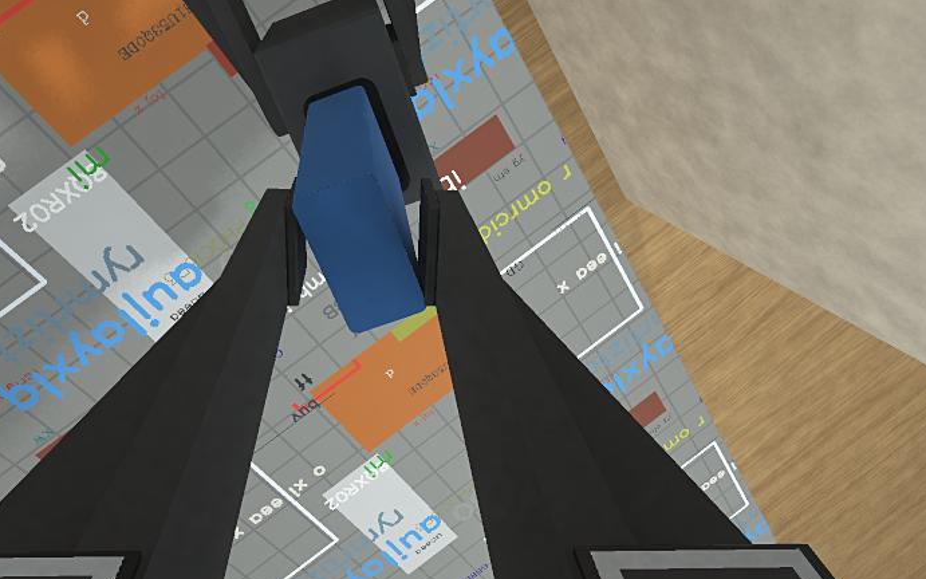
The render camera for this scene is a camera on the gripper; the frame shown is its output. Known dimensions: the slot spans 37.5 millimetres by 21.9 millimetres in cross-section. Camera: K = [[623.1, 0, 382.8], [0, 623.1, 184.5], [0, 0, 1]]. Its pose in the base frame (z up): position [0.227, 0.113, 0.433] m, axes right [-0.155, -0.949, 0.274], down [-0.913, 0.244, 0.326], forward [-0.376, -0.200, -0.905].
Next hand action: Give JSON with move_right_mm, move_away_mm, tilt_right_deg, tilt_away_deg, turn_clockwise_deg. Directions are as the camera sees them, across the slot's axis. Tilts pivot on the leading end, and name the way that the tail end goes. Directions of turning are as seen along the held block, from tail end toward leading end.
{"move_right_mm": 0.9, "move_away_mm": 1.4, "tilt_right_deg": 0, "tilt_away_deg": 0, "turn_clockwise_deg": 0}
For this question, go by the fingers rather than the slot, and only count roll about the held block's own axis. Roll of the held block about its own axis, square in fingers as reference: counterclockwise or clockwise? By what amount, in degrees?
21° counterclockwise
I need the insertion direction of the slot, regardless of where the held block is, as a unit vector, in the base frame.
[0.03, -0.22, -0.98]
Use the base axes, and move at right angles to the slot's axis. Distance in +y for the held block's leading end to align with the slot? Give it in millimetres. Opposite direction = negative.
-0.8
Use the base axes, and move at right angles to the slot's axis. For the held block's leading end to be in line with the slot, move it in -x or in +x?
-x
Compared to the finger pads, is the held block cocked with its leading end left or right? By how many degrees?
2° left
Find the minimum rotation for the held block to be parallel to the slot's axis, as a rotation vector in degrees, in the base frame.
[0, 0, 0]
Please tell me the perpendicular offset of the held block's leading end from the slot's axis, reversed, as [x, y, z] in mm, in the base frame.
[-1.5, -0.8, 0.1]
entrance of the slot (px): (358, 145)
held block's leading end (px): (355, 145)
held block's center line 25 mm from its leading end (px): (357, 179)
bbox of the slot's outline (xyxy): [298, 73, 414, 212]
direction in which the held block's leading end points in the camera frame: [-0.06, -0.40, 0.92]
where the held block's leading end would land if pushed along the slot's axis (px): (354, 141)
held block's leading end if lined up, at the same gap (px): (358, 150)
